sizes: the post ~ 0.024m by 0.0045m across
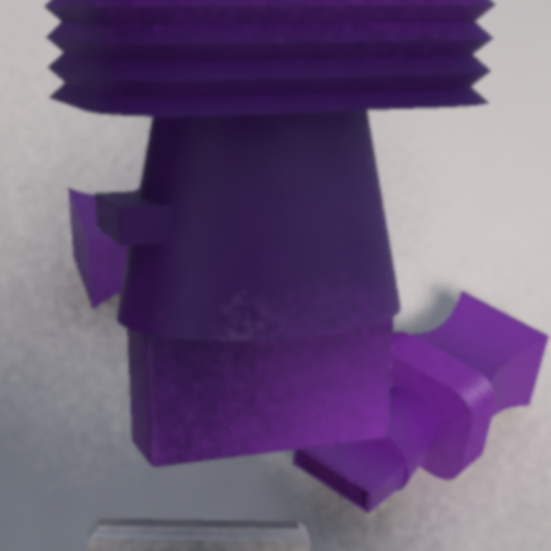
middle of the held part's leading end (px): (260, 440)
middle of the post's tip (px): (199, 523)
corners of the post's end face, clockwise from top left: (100, 518), (297, 521), (299, 528), (99, 525)
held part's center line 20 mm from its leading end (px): (260, 268)
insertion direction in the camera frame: [-0.04, 0.94, 0.35]
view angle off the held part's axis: 70 degrees
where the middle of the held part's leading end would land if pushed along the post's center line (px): (258, 490)
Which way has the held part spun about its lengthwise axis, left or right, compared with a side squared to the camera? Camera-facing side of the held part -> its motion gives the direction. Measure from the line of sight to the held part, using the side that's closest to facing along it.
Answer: right
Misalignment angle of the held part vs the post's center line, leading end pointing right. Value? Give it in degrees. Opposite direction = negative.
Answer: 3
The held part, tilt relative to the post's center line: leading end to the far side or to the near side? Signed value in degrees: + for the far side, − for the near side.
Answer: 3
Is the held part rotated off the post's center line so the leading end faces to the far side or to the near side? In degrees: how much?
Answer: 3 degrees to the far side
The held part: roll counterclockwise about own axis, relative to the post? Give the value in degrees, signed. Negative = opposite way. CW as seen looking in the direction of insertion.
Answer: 16
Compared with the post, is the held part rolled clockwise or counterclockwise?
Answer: counterclockwise
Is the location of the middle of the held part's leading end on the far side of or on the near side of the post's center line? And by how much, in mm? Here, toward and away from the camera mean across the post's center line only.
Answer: 11.4 mm to the far side
